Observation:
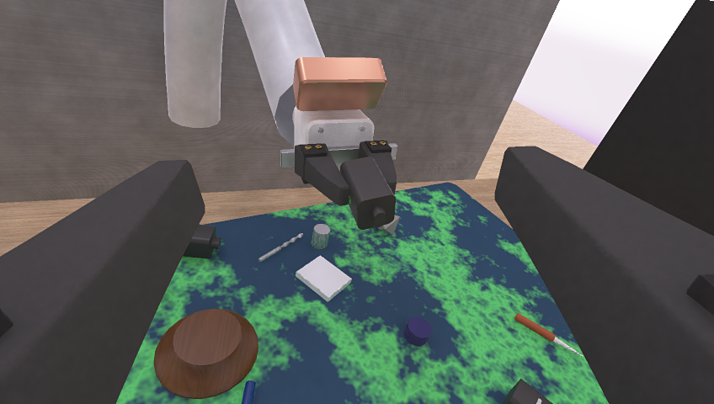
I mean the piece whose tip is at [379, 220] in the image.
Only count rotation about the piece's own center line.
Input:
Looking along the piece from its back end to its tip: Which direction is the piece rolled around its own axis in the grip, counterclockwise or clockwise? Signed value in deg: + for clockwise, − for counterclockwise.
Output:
10

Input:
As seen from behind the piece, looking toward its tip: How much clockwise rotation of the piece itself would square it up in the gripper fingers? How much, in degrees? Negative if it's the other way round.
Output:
-10

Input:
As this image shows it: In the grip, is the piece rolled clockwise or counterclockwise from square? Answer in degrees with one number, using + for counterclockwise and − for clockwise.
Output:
10
